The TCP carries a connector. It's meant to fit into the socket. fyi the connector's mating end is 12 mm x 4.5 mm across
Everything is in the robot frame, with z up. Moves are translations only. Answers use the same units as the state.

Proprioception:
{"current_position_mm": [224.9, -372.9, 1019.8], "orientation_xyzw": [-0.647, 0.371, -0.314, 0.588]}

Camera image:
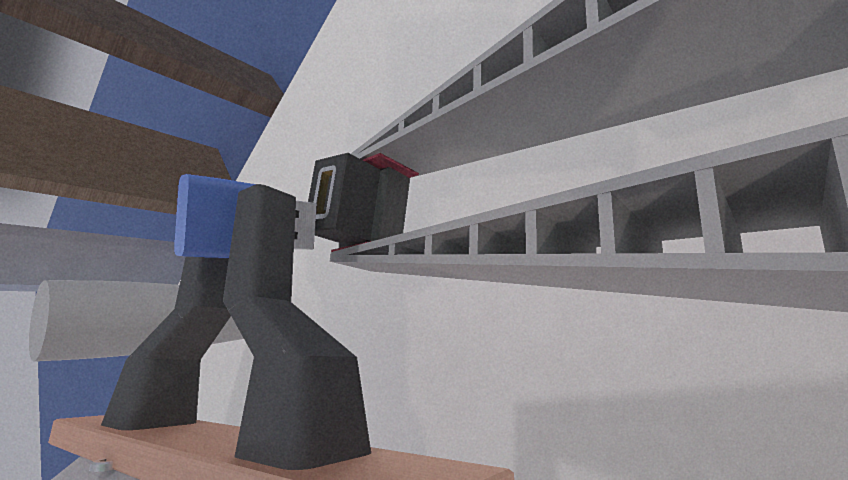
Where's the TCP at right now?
[224.9, -372.9, 1019.8]
